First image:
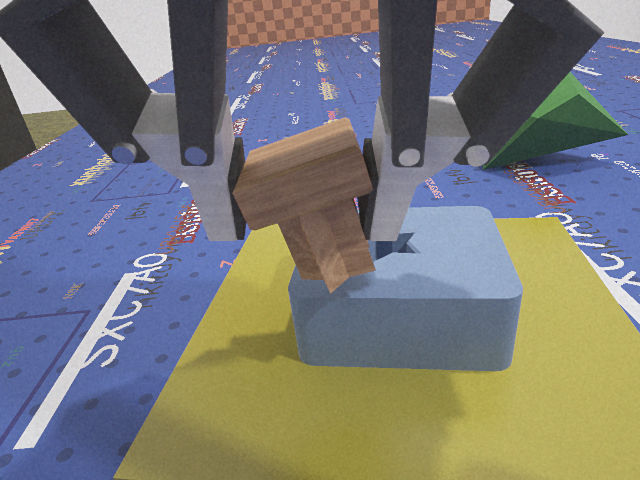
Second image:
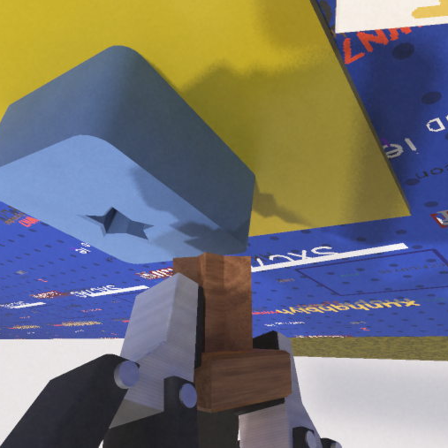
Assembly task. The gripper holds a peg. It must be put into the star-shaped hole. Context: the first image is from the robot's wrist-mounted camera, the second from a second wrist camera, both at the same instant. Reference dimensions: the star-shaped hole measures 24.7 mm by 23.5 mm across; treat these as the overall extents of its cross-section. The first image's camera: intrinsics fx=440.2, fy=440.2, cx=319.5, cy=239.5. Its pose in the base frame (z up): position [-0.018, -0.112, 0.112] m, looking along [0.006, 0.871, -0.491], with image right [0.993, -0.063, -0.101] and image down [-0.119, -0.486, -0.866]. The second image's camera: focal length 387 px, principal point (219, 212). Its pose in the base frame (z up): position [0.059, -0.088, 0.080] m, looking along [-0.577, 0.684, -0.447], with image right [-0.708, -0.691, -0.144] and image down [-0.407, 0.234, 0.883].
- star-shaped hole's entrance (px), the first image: (385, 241)
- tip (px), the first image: (340, 267)
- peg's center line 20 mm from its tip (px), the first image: (318, 208)
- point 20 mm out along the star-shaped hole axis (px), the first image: (384, 189)
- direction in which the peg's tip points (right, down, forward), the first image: [0.33, 0.83, 0.45]
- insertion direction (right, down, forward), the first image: [0.10, 0.87, 0.49]
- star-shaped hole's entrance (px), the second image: (121, 226)
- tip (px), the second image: (213, 259)
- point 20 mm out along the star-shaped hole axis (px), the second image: (104, 285)
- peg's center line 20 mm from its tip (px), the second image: (212, 329)
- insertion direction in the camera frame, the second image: [0.14, -0.88, 0.45]
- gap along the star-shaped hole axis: 9.1 mm
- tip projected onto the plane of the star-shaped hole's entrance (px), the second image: (217, 231)
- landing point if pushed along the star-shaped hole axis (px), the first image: (343, 292)
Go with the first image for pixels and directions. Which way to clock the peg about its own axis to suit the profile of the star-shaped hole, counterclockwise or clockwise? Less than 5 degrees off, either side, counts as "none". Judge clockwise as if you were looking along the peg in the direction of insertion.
clockwise
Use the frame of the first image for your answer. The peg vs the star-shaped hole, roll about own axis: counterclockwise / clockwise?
counterclockwise
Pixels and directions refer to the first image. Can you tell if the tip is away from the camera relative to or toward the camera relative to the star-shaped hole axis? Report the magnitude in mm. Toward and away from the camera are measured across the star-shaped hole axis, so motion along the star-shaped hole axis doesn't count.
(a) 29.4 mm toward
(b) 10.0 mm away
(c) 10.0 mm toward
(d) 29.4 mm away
a
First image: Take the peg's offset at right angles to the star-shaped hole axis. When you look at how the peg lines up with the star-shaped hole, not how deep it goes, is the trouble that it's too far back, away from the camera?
No
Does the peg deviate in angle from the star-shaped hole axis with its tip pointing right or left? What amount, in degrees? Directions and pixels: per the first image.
right, 13 degrees
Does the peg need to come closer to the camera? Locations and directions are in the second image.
No.
